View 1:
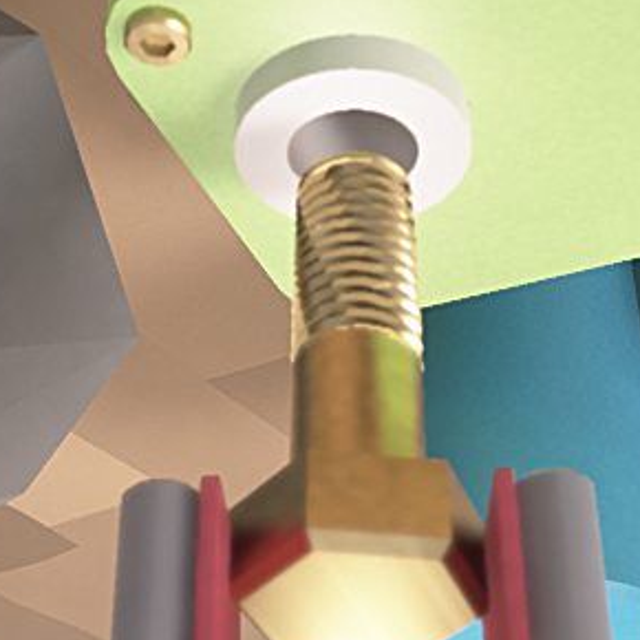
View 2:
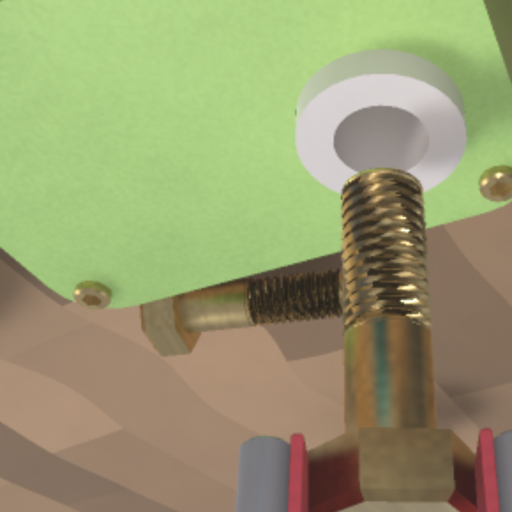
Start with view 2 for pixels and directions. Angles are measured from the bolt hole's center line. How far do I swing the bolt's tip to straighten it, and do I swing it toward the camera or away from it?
8.0°, away from the camera
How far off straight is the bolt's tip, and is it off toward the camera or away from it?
8.0°, toward the camera
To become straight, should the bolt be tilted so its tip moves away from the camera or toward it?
It should be tilted so its tip moves away from the camera.
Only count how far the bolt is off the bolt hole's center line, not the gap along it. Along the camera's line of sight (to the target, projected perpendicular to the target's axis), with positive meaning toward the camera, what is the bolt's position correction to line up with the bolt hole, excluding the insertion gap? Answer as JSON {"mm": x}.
{"mm": 1.9}
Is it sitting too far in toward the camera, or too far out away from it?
Too far out away from it
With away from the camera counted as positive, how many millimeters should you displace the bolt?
-1.9 mm
